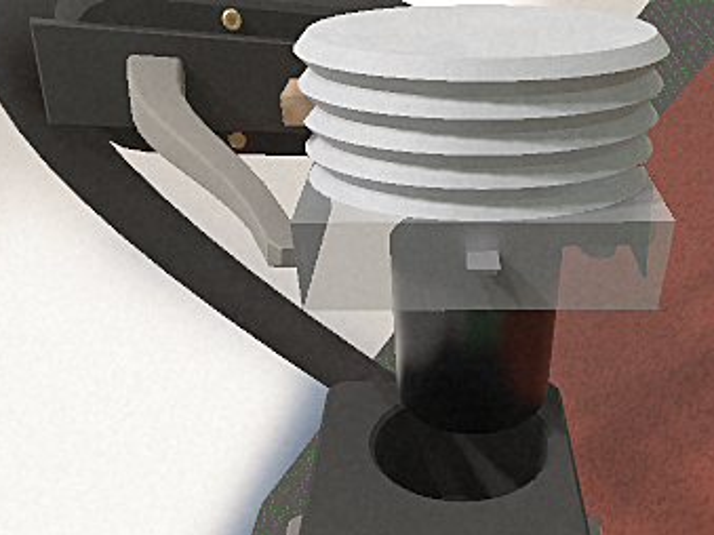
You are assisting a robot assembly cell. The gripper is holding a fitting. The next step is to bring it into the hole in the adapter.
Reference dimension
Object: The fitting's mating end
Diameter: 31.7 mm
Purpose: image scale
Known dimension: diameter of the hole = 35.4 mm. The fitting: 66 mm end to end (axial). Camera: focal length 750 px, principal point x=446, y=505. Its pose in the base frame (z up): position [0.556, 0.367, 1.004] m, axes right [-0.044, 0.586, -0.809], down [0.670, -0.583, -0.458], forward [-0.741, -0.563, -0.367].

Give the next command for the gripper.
Move the fitting 2.0 mm left and 13.2 mm to the near side. Then push it straight in.
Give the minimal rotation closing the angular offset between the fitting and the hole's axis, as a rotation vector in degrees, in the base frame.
[0, 0, 0]
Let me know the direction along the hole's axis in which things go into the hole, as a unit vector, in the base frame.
[0.00, -0.81, -0.59]
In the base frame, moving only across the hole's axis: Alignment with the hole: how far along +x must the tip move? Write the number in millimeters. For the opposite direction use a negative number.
13.2
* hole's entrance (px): x=461, y=440
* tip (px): x=472, y=391
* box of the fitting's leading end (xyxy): [401, 354, 543, 434]
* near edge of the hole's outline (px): x=459, y=498
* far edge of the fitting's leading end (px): x=472, y=354
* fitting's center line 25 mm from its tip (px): x=475, y=281
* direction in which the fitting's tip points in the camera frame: [0.00, 0.74, 0.67]
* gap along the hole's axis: 2.9 mm
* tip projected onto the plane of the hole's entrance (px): x=471, y=403
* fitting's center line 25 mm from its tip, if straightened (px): x=475, y=280
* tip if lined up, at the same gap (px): x=461, y=428
